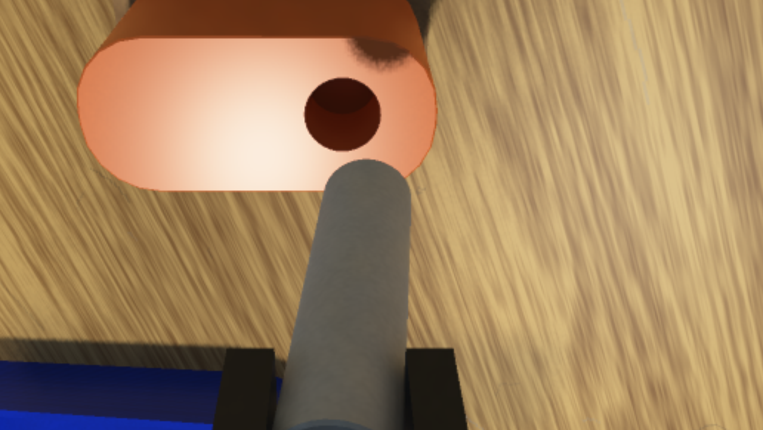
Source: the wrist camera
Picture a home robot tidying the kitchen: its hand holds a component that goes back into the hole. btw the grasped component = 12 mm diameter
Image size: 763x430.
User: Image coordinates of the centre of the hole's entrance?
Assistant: x=342, y=115
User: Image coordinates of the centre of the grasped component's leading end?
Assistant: x=367, y=199
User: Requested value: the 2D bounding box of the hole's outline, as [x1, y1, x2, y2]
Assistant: [304, 77, 380, 151]
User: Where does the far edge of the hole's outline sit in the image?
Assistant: x=343, y=151
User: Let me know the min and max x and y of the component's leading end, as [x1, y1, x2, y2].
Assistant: [323, 159, 411, 238]
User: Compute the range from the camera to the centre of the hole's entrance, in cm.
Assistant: 14.7 cm
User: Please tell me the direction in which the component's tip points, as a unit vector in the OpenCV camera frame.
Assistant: [0.08, -0.57, 0.81]
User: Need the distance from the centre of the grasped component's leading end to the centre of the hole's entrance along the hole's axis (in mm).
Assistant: 31.8
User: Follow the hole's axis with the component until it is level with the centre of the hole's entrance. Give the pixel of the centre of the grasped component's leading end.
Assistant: x=362, y=114
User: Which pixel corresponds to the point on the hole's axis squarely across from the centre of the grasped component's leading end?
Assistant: x=343, y=201
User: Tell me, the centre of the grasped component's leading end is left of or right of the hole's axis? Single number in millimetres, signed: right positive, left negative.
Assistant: 3.3
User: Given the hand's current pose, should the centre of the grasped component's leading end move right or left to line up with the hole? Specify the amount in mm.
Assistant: 3.3 mm left
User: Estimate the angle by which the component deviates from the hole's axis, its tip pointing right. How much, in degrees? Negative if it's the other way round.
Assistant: 5
